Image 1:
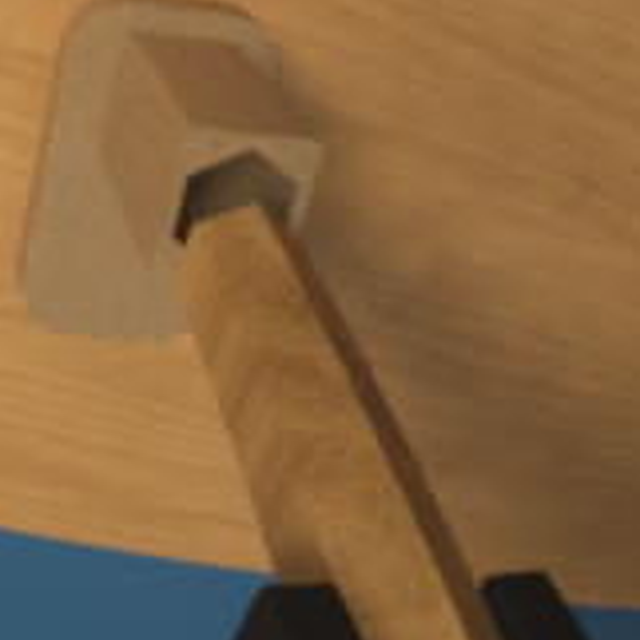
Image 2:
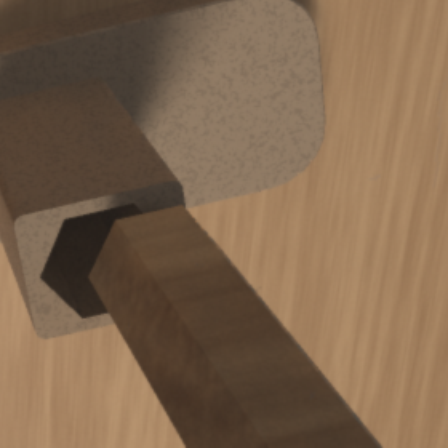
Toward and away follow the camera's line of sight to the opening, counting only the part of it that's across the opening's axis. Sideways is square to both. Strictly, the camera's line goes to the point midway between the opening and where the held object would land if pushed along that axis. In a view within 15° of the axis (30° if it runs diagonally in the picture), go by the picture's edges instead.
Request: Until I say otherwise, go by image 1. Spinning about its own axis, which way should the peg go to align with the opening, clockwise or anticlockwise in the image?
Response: It should go anticlockwise.
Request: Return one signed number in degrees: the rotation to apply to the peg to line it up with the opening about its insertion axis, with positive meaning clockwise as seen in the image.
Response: -2
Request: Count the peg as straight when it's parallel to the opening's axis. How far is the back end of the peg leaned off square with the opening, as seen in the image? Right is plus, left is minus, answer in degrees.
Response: -2°
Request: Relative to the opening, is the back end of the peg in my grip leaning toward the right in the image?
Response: No
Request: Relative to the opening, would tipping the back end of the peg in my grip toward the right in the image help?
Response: Yes
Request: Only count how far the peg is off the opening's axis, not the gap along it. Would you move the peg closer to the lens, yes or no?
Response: Yes
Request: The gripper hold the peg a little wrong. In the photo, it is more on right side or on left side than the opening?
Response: Left side
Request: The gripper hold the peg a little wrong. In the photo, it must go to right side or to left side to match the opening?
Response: Right side
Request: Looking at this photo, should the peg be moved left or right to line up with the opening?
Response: It should be moved right.
